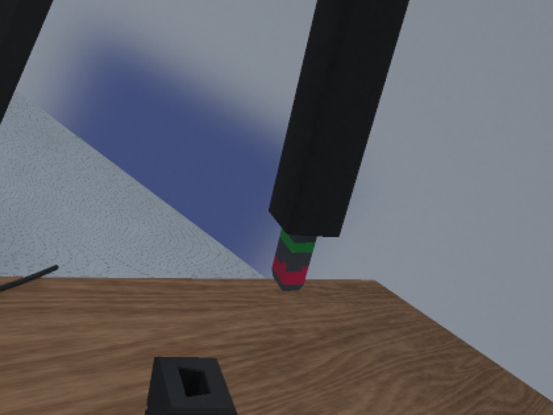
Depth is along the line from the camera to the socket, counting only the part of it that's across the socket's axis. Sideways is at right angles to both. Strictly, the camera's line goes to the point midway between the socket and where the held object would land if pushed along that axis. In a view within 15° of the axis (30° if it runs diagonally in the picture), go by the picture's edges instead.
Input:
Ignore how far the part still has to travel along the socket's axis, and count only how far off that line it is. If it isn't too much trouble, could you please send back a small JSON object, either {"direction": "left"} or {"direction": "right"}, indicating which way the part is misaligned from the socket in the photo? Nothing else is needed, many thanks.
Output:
{"direction": "right"}
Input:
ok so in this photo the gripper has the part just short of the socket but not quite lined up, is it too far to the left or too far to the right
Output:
too far to the right
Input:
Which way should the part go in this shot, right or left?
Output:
It should go left.
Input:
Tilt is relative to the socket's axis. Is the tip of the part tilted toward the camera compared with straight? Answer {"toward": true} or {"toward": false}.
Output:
{"toward": true}
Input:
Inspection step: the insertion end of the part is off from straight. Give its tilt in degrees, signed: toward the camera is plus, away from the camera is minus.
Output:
6°
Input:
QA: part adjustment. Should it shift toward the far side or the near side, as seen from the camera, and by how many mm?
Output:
Near side, 3.6 mm
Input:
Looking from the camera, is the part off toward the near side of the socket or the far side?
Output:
Far side
